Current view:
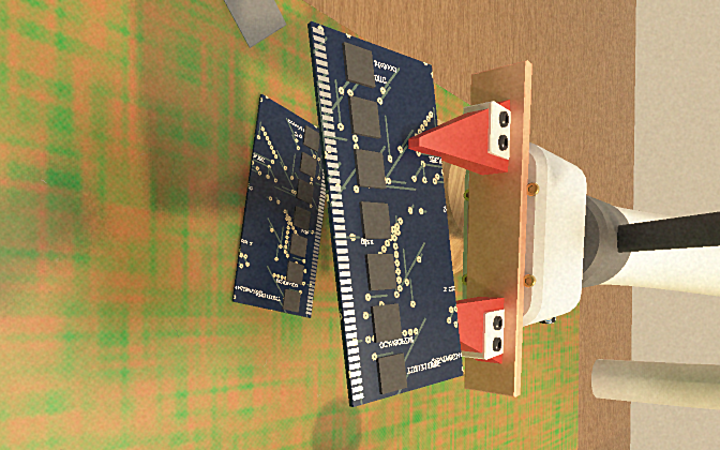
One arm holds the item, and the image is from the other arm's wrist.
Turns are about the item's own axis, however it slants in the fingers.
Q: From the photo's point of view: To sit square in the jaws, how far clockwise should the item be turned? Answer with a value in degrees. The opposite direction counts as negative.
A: 8
